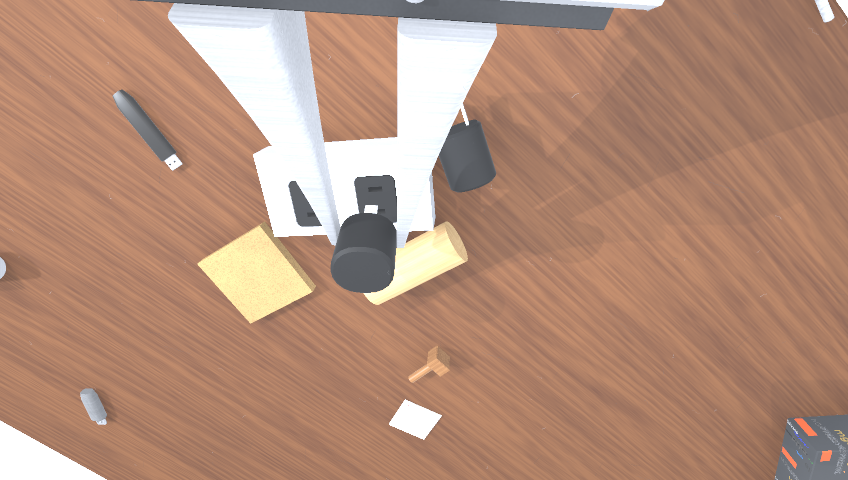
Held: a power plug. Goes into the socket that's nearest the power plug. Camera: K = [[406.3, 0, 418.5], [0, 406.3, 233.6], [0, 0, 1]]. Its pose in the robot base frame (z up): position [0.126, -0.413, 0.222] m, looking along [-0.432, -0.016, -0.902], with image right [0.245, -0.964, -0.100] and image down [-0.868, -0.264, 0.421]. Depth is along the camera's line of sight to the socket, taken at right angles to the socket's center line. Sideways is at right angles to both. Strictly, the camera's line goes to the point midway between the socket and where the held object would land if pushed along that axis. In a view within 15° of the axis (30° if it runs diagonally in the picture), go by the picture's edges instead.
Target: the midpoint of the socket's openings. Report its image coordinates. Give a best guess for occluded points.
(376, 200)

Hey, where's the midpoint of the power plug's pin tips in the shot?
(371, 216)

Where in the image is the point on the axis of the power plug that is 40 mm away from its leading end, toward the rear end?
(363, 265)

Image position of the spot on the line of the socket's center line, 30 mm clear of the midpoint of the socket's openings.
(364, 222)

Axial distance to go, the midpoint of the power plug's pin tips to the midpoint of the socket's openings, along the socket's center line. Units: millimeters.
13.3 mm

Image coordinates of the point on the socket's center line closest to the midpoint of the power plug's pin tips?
(371, 209)

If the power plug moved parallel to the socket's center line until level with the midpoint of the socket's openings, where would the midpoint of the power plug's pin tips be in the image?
(376, 207)

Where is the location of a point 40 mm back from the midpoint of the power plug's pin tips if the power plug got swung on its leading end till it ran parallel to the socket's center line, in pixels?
(352, 252)

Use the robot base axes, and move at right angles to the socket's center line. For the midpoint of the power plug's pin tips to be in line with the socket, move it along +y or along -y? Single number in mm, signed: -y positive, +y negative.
-0.8

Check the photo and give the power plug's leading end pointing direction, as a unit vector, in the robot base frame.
[0.13, 0.14, -0.98]

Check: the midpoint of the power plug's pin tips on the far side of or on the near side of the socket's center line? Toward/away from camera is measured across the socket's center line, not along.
Far side

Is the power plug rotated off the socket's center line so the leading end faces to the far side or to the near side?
Near side

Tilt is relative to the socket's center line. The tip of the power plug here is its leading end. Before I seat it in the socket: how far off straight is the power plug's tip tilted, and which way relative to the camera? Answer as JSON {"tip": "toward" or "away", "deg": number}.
{"tip": "toward", "deg": 5}

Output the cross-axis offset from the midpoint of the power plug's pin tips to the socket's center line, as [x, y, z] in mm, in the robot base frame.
[3.8, 0.8, 0.0]

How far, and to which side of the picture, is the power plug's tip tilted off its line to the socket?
10° to the left

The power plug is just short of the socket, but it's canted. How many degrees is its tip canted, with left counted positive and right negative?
+10°

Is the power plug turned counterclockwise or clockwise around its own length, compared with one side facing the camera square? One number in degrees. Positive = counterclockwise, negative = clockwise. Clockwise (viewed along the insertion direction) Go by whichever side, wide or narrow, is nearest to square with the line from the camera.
+9

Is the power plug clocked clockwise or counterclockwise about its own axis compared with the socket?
Clockwise

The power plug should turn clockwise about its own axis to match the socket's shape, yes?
No

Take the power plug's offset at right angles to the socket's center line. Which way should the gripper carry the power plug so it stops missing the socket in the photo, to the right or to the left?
It should carry it to the left.

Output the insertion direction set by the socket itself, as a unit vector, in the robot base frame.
[0.00, 0.00, -1.00]
